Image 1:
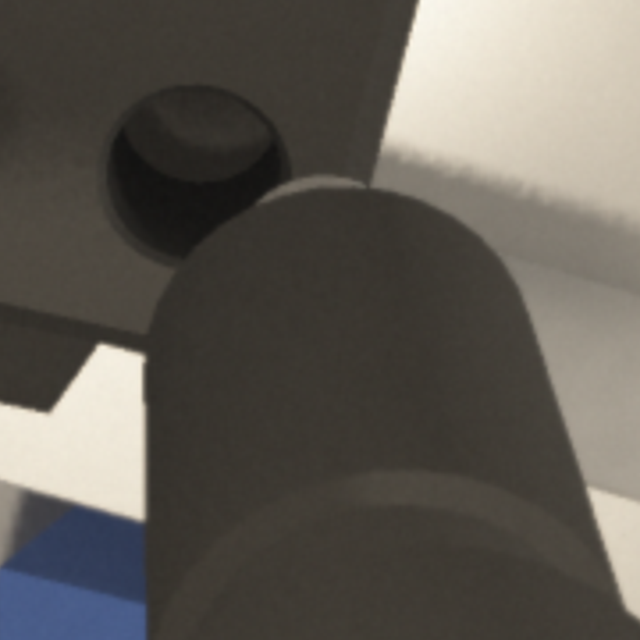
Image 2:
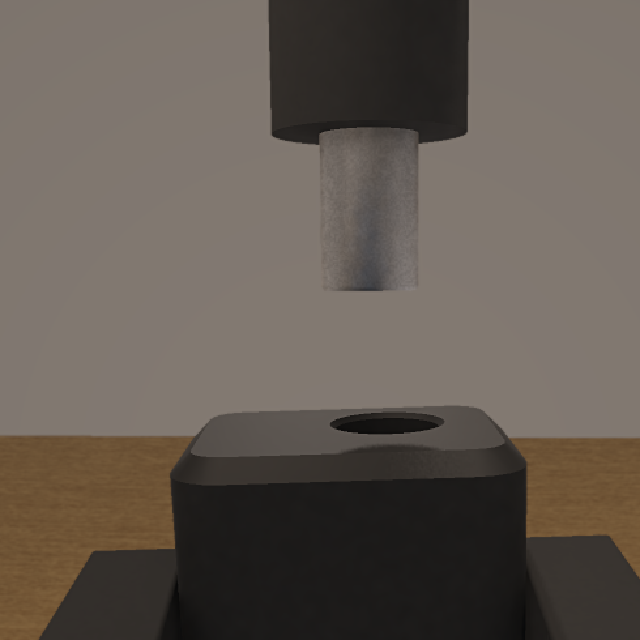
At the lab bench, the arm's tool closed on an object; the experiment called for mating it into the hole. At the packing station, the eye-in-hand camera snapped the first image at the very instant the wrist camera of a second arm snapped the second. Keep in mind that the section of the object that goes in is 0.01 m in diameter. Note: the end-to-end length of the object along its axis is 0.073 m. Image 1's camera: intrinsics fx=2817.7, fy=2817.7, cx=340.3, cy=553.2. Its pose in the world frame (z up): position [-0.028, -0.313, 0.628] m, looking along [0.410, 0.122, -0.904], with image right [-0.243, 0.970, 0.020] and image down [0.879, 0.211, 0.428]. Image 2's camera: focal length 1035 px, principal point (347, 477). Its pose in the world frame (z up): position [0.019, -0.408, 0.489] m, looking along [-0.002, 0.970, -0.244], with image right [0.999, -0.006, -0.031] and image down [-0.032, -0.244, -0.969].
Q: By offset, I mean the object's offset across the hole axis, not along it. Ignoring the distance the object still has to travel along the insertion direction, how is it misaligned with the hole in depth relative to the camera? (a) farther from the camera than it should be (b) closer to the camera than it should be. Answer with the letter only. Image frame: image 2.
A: a
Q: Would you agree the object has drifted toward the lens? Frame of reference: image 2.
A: No
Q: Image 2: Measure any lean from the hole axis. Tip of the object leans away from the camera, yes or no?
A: No
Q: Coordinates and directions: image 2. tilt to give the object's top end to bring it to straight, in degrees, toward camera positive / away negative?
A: +3°
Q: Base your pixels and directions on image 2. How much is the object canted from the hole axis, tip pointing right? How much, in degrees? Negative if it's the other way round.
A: -1
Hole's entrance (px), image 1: (194, 179)
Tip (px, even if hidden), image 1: (321, 259)
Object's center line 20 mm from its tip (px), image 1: (346, 409)
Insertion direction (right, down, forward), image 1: [-0.02, -0.43, 0.90]
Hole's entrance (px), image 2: (387, 422)
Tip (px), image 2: (370, 290)
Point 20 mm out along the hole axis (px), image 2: (382, 216)
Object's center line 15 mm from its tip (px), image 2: (369, 139)
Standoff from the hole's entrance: 12.6 mm
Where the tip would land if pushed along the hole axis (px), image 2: (373, 410)
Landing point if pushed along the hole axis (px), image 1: (317, 188)
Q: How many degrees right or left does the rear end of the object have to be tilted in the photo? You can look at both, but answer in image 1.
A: 3° left.
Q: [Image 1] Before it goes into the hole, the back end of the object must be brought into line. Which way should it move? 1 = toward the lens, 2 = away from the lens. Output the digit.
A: 1
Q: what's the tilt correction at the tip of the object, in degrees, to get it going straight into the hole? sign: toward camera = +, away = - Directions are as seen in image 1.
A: -2°
